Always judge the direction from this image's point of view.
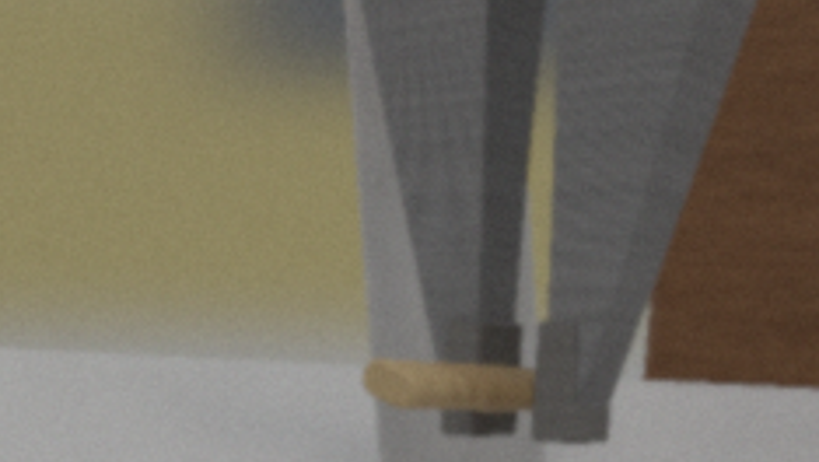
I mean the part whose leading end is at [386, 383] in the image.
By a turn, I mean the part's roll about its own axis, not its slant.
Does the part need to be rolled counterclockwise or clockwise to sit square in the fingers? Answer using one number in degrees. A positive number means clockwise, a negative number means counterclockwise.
-19.0
